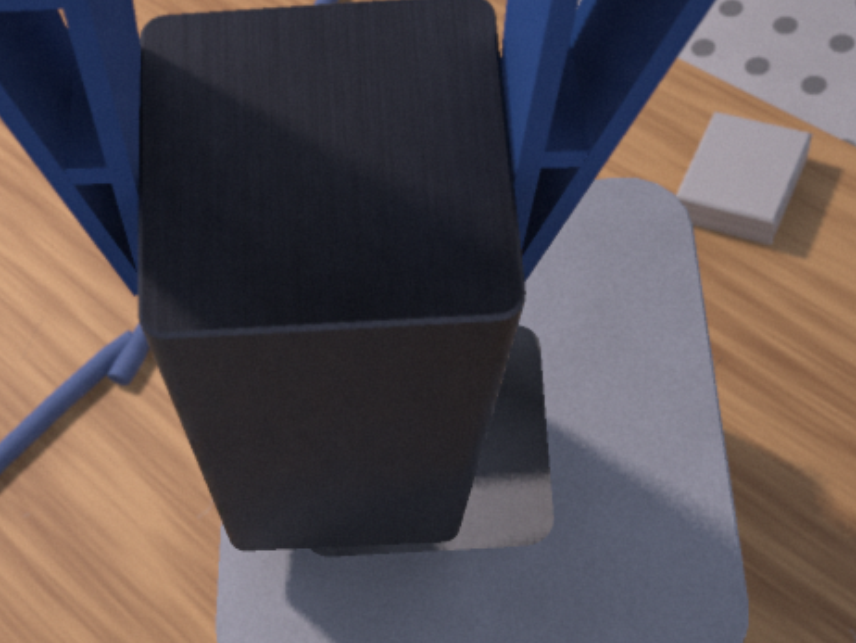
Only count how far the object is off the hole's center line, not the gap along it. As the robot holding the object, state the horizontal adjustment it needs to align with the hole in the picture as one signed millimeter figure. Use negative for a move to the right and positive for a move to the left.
-12.0 mm

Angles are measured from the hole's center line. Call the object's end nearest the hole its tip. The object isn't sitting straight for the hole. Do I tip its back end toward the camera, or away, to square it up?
Away

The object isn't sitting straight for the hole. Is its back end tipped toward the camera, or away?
Toward

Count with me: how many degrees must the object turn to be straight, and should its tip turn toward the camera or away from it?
10.3 degrees, toward the camera.

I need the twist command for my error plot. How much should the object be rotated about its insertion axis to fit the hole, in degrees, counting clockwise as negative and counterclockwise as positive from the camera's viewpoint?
-2.3°

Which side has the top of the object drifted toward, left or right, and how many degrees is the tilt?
Right, 7.1°

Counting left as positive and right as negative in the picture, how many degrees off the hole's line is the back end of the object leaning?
-7.1°

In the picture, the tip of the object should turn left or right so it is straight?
right
